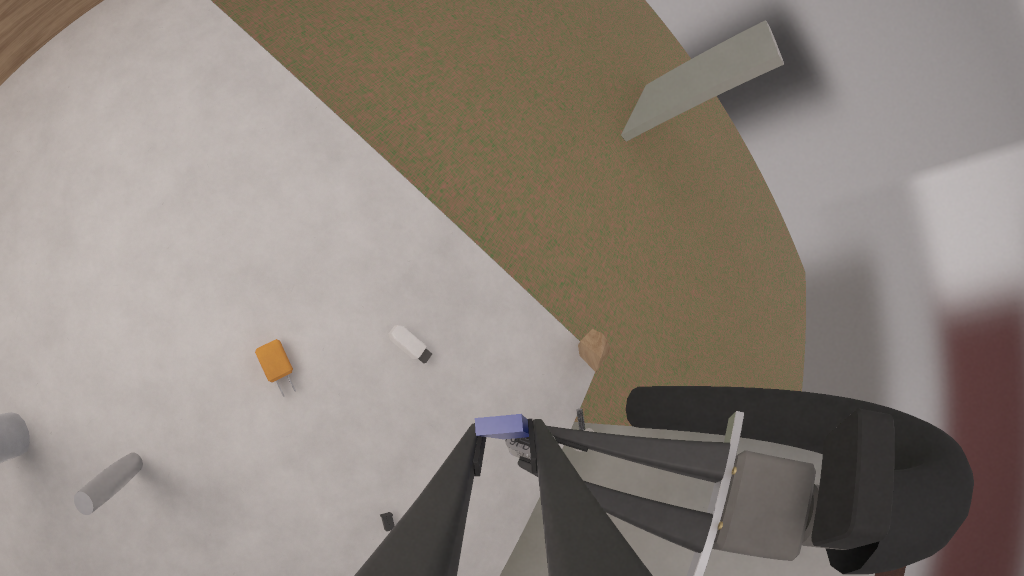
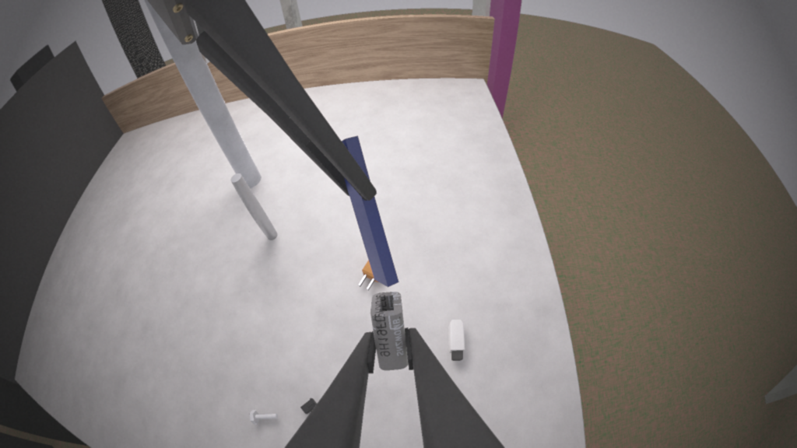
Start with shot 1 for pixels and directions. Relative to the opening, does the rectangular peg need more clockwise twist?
Yes.
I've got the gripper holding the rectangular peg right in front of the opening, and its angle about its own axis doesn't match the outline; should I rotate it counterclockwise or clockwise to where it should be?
Rotate it 26° clockwise.
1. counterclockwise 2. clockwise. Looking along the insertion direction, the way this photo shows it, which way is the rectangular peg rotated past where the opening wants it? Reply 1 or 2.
1
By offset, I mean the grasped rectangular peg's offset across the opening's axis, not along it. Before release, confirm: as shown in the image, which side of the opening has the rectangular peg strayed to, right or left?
Left
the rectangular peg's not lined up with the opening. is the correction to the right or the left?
to the right
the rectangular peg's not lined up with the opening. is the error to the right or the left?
to the left
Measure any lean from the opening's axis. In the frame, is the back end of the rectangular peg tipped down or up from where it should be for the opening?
down
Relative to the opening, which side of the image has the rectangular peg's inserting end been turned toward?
Right
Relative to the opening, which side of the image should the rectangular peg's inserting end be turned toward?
Left
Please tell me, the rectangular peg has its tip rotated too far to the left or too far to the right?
Too far to the right.
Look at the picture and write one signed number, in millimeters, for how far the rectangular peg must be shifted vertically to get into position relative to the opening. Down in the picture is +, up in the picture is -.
+3.6 mm
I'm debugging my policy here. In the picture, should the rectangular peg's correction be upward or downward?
Downward
